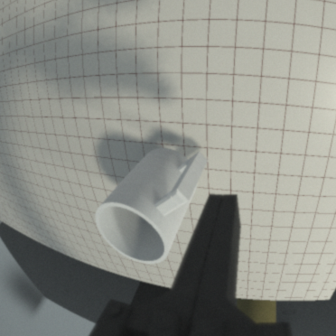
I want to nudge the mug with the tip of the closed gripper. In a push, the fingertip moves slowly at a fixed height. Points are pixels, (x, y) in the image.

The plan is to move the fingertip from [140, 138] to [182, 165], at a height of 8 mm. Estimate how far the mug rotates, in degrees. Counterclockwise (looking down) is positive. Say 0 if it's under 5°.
-42
